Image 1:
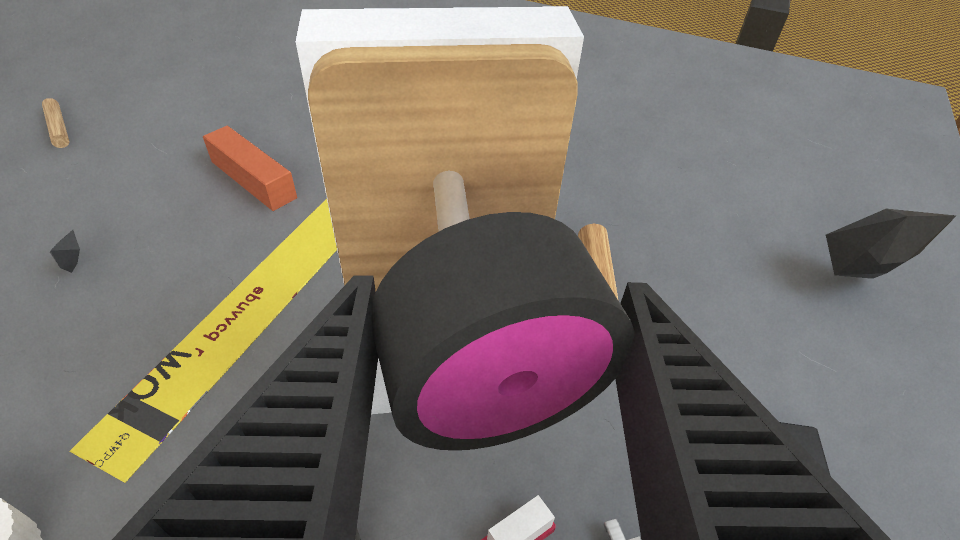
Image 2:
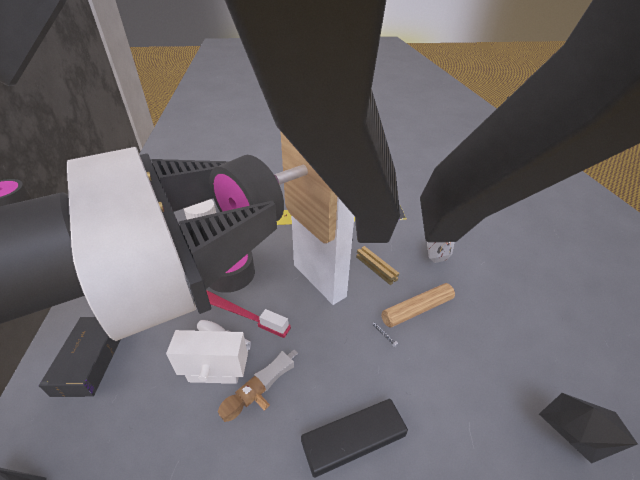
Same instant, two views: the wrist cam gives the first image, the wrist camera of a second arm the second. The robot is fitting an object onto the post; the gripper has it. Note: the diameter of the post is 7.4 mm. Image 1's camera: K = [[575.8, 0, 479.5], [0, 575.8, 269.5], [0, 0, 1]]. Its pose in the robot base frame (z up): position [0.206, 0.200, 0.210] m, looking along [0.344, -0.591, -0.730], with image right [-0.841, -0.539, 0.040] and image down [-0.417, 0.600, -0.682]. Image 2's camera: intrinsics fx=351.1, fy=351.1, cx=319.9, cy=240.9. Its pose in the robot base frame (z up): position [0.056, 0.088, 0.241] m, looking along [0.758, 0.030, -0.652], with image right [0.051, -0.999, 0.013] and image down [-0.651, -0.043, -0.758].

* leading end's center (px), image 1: (481, 296)
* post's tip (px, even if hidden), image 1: (457, 248)
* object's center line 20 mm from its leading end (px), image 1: (515, 376)
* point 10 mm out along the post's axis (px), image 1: (462, 282)
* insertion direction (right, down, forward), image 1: [-0.12, -0.73, 0.67]
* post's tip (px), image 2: (276, 179)
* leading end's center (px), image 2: (260, 189)
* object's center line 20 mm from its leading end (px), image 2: (234, 202)
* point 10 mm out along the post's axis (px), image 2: (262, 184)
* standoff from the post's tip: 0.0139 m
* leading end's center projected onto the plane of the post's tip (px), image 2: (278, 182)
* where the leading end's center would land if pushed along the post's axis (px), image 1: (473, 248)
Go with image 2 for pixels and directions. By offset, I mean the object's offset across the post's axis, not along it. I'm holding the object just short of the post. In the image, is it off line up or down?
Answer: down
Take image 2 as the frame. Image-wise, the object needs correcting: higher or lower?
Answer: Higher
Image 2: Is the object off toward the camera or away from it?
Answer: toward
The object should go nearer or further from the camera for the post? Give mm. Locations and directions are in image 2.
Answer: Further, 2.8 mm.
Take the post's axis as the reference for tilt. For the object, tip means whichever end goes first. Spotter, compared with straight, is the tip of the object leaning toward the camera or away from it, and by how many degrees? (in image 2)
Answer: Away from the camera, 9°
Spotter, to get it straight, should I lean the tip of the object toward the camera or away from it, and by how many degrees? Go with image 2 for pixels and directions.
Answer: Toward the camera, 9°
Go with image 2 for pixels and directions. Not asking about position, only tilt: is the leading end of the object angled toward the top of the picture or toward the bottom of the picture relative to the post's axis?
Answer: up
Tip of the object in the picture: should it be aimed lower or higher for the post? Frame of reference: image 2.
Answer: lower
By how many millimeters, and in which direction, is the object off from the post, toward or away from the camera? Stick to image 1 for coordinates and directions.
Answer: 0.8 mm away from the camera
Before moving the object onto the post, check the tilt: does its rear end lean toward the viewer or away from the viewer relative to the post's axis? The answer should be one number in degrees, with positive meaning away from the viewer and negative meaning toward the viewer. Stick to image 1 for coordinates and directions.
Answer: +1
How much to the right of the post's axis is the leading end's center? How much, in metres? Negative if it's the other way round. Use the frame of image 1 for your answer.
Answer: +0.0036
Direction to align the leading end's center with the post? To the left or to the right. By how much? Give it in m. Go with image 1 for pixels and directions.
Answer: left, 0.0036 m
